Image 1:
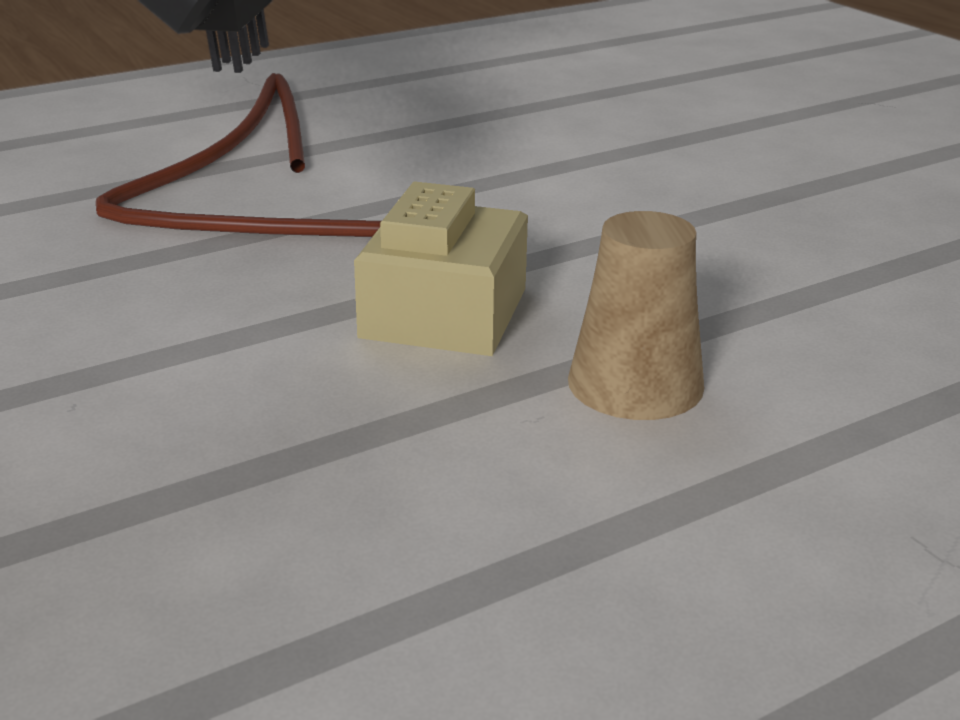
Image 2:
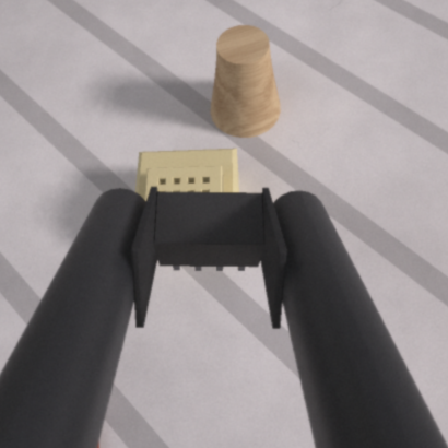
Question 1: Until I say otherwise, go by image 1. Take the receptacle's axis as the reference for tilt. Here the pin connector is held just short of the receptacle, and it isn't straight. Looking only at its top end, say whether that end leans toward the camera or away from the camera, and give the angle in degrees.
Toward the camera, 4°
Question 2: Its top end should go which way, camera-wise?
Away from the camera.
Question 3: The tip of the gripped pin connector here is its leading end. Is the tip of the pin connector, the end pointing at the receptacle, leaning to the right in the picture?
Yes
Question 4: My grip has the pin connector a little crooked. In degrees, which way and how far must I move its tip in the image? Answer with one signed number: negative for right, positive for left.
4°
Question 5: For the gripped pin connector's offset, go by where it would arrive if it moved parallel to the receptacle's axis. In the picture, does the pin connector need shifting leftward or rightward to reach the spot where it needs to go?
It needs shifting rightward.
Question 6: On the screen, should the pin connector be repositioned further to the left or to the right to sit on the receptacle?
It should be repositioned further to the right.
